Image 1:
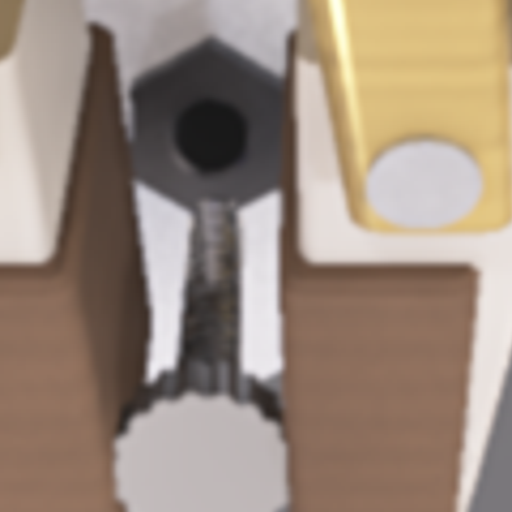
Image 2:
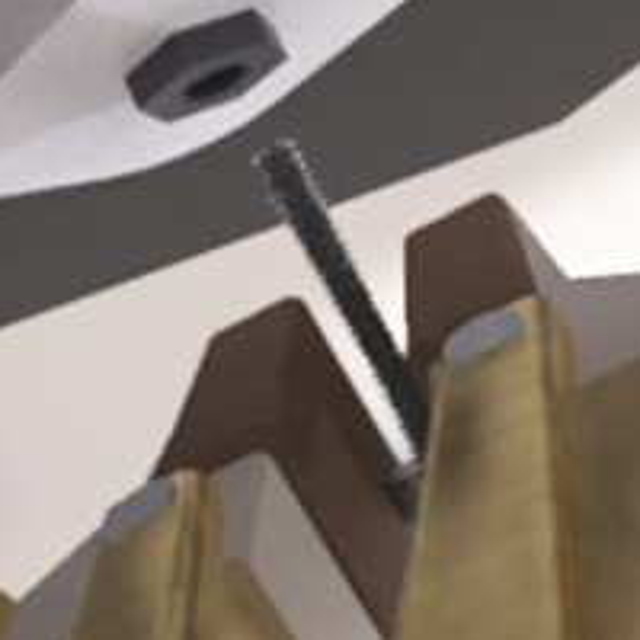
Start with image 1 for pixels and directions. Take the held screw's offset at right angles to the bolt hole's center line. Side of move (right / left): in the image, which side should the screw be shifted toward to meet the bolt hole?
Left
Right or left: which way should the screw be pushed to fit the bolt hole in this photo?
It should be pushed to the left.
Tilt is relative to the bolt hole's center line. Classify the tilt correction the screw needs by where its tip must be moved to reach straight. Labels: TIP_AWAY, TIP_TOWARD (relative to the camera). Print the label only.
TIP_AWAY
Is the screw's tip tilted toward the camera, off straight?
Yes.
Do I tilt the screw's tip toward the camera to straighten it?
No.
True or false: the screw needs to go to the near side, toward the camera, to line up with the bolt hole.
True
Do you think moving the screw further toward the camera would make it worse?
No
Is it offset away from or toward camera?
Away
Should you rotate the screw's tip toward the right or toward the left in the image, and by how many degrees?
Toward the right, 3°
